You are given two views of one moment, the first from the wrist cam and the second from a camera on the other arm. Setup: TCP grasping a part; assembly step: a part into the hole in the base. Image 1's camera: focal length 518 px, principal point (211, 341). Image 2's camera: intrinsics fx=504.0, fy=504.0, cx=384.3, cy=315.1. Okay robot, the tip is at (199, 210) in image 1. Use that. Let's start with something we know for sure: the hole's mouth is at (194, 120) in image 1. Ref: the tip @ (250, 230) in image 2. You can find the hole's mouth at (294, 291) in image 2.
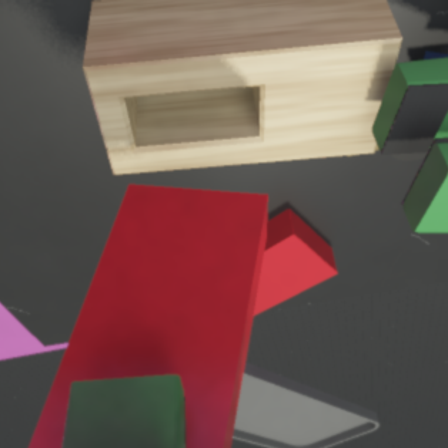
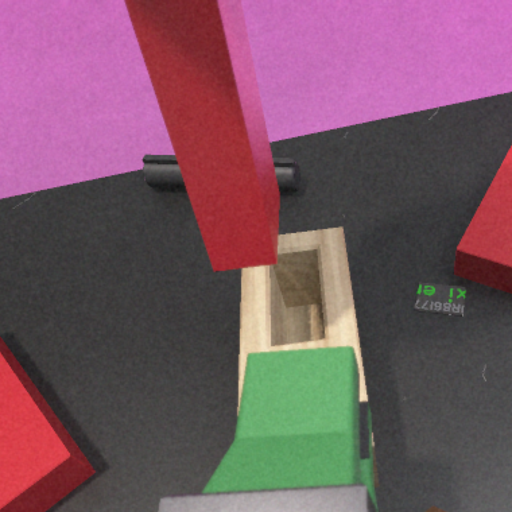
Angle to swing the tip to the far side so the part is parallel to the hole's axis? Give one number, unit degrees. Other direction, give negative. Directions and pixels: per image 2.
12.4
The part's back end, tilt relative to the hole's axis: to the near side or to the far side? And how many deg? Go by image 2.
Far side, 12.4°
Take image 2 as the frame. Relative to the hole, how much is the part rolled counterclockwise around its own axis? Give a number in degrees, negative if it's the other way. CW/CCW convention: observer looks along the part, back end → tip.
0.0
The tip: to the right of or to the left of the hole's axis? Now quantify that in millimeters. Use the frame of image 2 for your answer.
Left, 7.5 mm
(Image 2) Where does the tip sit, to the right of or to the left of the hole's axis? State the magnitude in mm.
Left, 7.5 mm
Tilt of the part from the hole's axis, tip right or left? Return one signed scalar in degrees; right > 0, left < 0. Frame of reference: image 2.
-3.5
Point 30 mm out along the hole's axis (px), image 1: (197, 189)
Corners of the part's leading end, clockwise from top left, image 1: (131, 184), (266, 194), (265, 234), (141, 224)
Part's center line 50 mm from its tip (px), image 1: (160, 357)
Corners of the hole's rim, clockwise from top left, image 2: (268, 252), (316, 246), (325, 336), (270, 344)
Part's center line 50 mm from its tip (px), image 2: (202, 40)
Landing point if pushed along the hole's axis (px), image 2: (272, 294)
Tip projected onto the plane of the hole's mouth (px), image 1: (196, 141)
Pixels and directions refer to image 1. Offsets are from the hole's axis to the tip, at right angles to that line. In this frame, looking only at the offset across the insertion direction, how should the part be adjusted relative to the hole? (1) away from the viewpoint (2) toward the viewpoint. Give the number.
2
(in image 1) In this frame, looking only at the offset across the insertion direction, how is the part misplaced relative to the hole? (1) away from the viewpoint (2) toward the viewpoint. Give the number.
1
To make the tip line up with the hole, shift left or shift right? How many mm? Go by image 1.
Left, 0.4 mm
